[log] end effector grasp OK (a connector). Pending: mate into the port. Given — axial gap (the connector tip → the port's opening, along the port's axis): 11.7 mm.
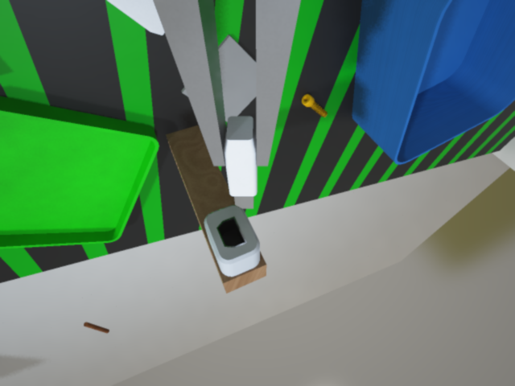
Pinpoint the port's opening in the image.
(230, 233)

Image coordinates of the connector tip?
(244, 196)

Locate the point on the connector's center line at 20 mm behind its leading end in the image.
(242, 171)

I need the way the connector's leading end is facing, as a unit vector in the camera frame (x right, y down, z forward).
[0.00, 0.58, 0.81]

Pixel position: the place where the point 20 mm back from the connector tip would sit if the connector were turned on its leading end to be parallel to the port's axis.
(242, 171)

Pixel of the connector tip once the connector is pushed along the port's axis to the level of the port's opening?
(245, 208)

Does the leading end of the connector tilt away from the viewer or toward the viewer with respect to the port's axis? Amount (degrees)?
0°

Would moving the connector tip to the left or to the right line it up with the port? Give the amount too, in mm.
9.4 mm left

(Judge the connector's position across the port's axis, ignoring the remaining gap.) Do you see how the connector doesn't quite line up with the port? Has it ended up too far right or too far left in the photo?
It's ended up too far right.

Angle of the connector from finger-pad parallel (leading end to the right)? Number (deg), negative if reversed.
0

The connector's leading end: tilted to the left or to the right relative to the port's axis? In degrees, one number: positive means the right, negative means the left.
0

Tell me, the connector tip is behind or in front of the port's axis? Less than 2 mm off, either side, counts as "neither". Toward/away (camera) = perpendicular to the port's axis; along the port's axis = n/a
Behind

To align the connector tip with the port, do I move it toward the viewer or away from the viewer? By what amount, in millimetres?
13.9 mm toward

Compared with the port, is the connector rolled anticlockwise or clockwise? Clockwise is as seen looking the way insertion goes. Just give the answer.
Clockwise

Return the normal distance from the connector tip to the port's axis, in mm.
16.7
